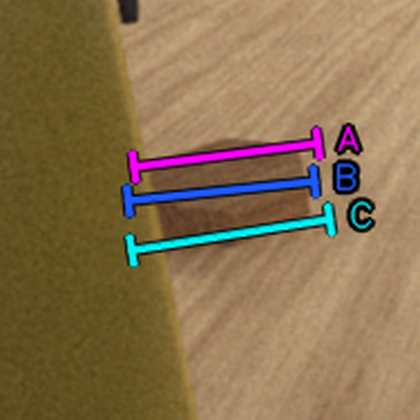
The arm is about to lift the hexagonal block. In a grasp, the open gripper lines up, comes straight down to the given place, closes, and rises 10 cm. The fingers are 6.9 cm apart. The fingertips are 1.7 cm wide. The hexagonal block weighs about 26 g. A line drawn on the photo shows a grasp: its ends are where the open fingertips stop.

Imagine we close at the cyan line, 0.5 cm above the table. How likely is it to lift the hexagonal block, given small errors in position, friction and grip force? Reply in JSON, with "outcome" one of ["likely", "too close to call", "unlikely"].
{"outcome": "unlikely"}
